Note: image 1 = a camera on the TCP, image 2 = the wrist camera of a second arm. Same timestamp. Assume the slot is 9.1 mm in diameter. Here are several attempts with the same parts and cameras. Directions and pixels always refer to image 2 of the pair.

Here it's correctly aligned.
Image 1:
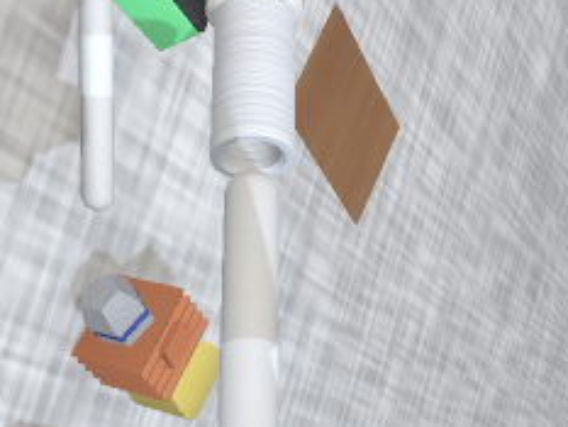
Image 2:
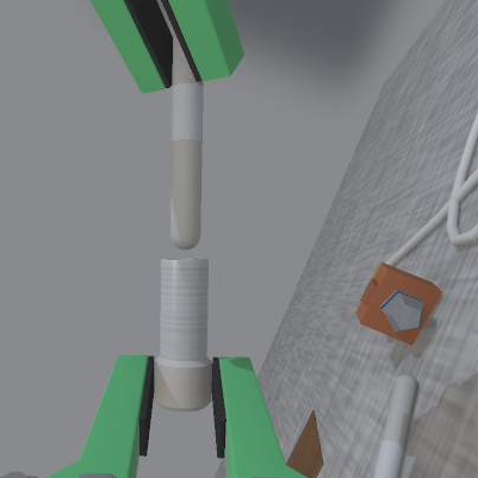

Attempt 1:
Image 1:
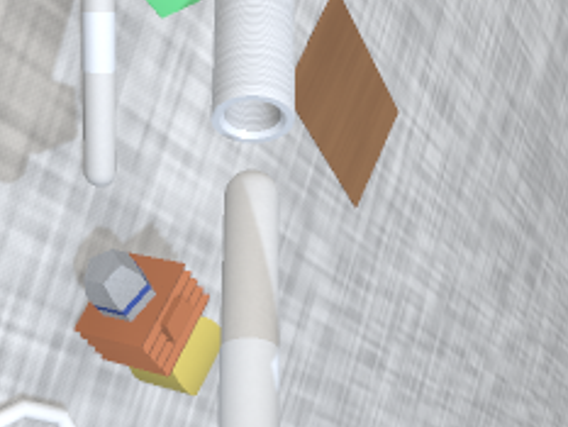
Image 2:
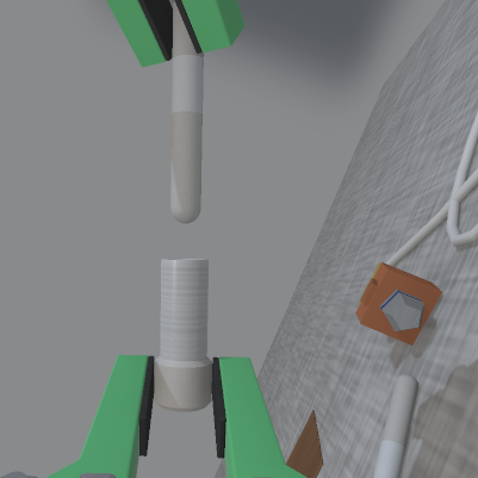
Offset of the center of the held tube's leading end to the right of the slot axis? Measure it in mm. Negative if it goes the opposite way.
0.0
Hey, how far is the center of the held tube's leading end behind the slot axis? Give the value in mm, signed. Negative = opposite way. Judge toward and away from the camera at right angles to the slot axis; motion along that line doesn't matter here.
-0.1
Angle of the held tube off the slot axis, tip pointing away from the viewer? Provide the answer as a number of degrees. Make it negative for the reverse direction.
0
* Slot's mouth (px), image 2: [185, 259]

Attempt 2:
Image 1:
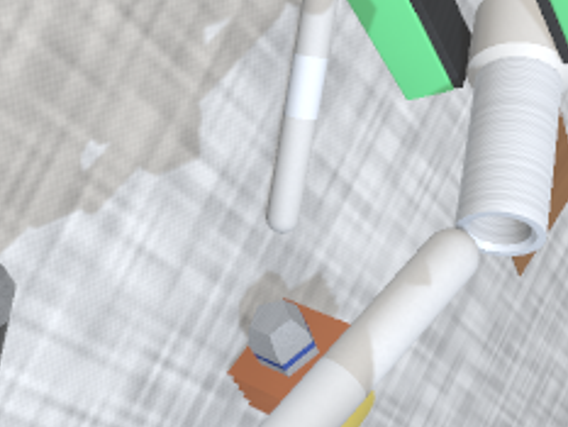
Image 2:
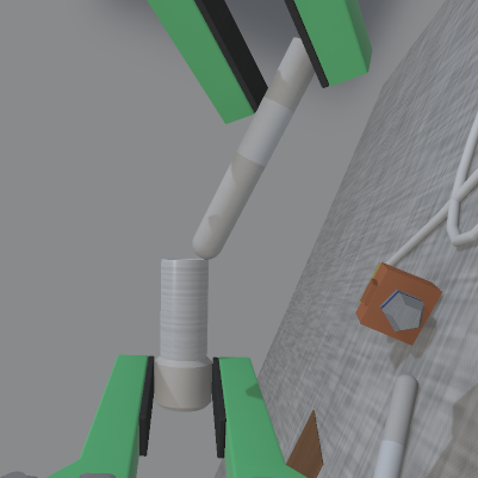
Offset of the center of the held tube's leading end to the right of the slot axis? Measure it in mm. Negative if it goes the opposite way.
4.4
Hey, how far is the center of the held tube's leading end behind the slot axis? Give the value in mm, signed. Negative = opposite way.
-1.5
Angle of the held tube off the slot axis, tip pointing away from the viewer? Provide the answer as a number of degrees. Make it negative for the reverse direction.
17
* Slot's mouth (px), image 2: [185, 259]
